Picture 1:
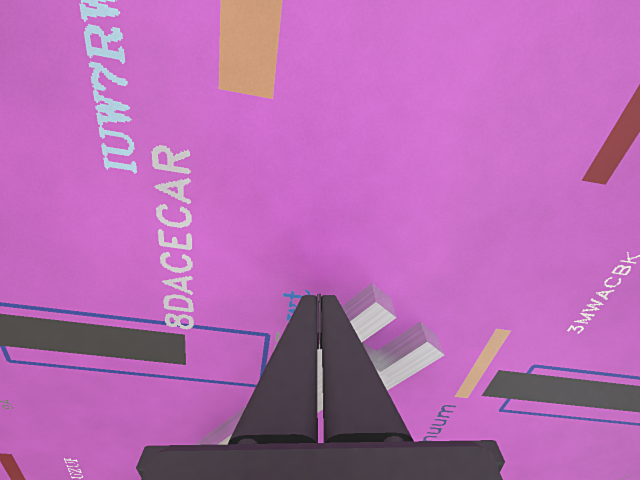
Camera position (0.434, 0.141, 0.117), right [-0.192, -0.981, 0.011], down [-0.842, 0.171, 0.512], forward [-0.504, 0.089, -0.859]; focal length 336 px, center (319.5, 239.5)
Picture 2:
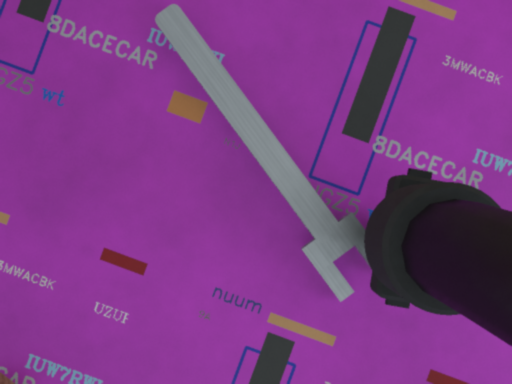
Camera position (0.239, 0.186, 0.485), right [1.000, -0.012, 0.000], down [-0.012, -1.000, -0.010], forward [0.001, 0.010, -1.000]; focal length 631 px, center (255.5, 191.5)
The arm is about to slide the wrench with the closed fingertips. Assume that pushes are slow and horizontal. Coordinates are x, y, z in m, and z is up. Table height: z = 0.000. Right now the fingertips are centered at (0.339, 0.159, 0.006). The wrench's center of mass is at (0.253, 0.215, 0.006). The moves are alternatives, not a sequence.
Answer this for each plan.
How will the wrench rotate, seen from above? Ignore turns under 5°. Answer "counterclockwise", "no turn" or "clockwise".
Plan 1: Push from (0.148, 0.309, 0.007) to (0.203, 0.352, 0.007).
clockwise
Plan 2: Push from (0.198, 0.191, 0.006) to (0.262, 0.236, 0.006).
clockwise
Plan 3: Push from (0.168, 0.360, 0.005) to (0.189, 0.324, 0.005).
no turn
